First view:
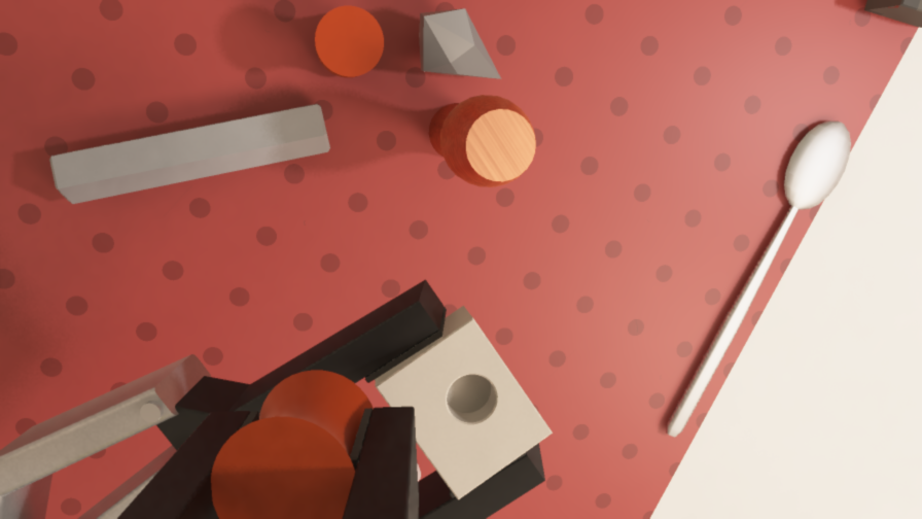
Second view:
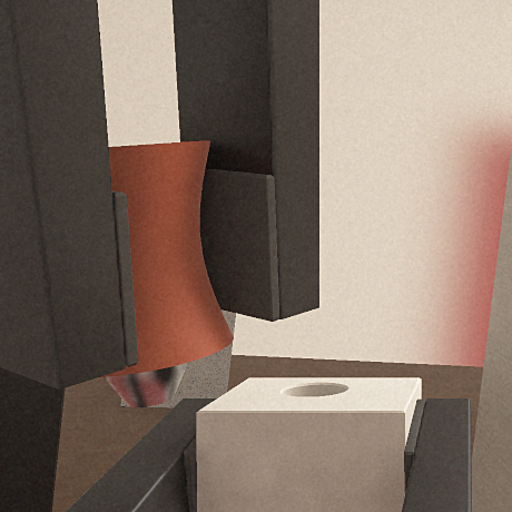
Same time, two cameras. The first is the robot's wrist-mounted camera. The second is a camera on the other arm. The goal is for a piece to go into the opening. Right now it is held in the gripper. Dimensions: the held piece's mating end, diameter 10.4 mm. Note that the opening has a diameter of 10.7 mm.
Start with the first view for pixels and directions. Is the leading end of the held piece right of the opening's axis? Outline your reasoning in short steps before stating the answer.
Tip at [324, 416], opening at [471, 399]
Gap along the axis ≈ 4.3 mm
Pushed straight in, it lands at [325, 410]
Its miss has a component of 146.1 px left
Scale that way ≈ 4.73 px/mm
Offset = 146.1 / 4.73 = 30.9 mm
Answer: no

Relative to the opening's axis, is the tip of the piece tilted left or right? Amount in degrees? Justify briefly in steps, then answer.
Tip at [324, 416]
30 mm back along its center line: [290, 475]
If it were straight, that would be at [314, 474]
The difference has a component of 24.1 px left
At about 6.21 px/mm, that's 24.1 / 6.21 = 3.9 mm
Its tail end leans asin(3.9 / 30) = 7° that way, so its tip points right
Answer: right, 7 degrees
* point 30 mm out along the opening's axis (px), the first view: [495, 449]
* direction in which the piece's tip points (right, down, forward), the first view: [0.00, -0.12, 0.99]
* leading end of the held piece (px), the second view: [150, 399]
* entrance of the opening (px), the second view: [314, 389]
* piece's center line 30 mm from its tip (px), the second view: [121, 181]
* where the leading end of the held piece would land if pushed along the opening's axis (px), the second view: [151, 431]
